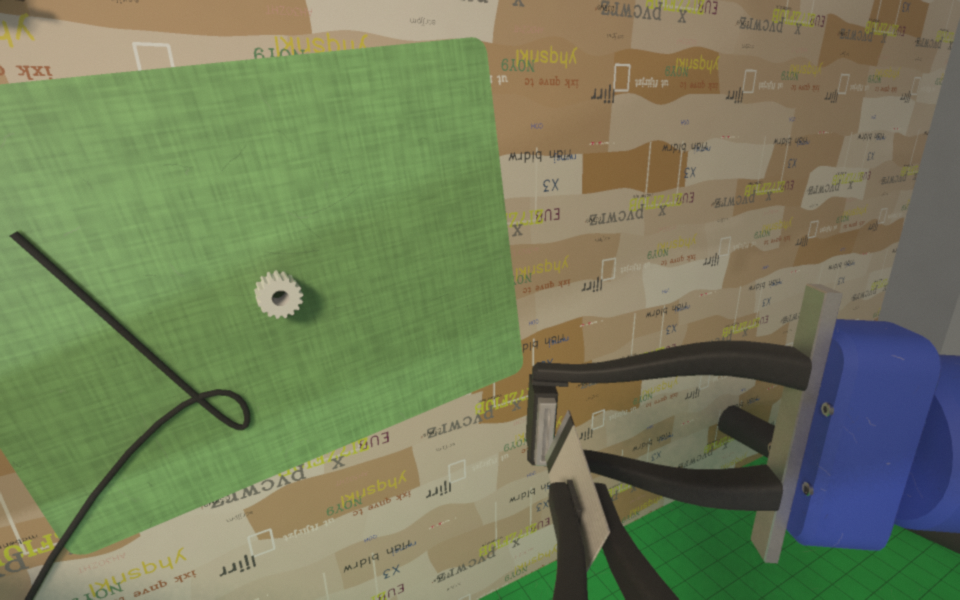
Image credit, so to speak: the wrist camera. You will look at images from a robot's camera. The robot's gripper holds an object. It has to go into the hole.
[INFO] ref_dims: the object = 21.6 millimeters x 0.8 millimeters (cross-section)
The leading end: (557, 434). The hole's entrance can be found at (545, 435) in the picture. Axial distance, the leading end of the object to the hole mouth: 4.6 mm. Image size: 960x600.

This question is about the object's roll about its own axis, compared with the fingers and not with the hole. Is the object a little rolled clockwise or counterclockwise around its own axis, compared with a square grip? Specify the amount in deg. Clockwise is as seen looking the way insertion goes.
Clockwise, 19 deg
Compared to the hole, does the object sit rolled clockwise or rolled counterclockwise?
Clockwise
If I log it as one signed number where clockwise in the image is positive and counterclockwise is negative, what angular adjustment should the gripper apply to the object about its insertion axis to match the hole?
-19°
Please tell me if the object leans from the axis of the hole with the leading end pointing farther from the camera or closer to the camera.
Closer
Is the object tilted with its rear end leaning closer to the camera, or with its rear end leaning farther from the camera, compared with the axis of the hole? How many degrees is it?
Farther, 2 deg
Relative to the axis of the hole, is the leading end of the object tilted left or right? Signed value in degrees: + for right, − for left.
1
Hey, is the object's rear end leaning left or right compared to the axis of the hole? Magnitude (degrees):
Left, 1 deg
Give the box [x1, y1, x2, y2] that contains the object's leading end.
[545, 410, 569, 457]
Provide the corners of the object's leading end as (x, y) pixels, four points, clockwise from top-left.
(567, 410), (569, 410), (547, 457), (545, 456)
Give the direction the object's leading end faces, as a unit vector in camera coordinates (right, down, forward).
[0.00, -0.31, 0.95]
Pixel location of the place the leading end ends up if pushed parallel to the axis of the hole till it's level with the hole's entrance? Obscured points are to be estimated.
(555, 427)
